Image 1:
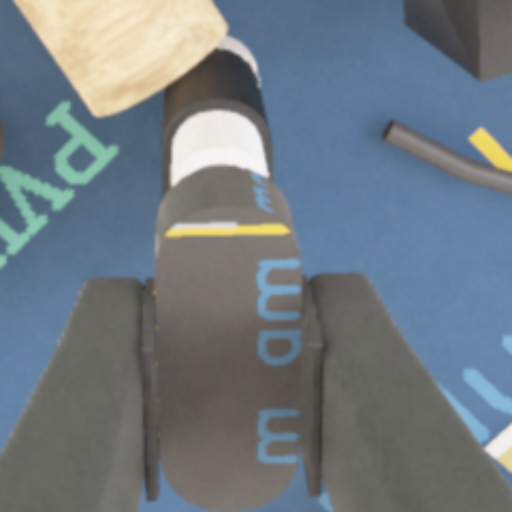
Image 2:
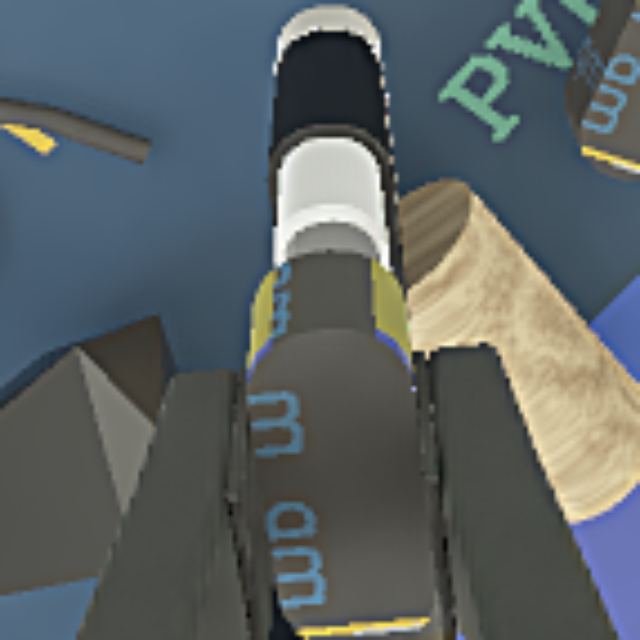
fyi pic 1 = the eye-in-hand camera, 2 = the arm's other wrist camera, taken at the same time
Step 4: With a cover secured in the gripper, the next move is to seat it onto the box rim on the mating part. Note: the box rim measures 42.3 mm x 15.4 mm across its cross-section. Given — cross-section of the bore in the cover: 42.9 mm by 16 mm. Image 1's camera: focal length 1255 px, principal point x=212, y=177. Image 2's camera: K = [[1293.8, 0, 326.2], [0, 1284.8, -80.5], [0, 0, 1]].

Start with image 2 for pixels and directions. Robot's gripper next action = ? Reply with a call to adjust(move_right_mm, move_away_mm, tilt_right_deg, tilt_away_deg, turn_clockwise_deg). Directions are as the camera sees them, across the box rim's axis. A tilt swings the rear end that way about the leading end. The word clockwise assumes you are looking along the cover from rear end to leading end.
adjust(0.0, 0.0, 0, 0, 0)
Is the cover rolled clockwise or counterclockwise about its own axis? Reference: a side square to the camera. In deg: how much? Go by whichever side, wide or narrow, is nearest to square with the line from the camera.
5.7° counterclockwise
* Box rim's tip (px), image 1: x=221, y=273
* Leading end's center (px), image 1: x=224, y=312
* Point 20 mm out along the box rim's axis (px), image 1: x=226, y=328
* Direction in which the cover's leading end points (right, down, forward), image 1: [-0.02, -0.33, 0.94]
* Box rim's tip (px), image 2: x=341, y=335
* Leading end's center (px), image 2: x=342, y=403
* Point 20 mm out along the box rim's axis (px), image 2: x=343, y=430
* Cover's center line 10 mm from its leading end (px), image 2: x=343, y=455
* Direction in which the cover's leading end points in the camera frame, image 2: [0.00, -0.29, 0.96]
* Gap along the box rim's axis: 15 mm
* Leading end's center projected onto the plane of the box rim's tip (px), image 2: x=341, y=335
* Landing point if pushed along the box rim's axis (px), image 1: x=221, y=273
